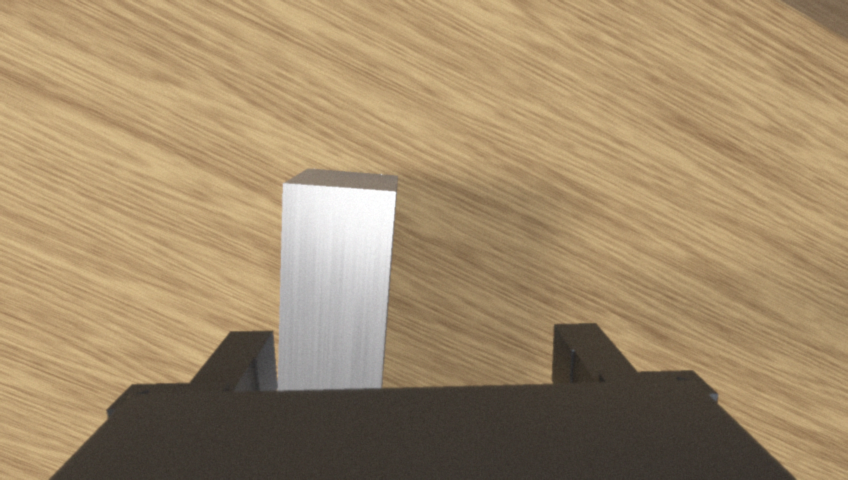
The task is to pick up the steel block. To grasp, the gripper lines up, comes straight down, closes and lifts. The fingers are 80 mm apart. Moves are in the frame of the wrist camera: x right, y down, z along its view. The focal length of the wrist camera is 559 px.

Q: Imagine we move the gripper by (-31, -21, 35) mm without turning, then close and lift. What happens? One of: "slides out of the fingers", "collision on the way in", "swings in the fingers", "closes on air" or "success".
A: swings in the fingers

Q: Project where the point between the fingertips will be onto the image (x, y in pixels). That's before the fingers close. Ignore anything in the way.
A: (329, 274)

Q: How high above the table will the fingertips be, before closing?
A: 40 mm

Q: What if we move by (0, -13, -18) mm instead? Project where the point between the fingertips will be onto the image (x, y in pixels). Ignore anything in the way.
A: (413, 320)

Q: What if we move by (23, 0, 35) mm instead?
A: (482, 334)

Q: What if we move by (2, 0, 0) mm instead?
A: (423, 355)

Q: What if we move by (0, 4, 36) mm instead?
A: (416, 345)

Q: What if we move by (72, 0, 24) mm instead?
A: (632, 340)

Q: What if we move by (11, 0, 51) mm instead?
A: (446, 327)

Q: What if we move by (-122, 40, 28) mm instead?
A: (56, 457)
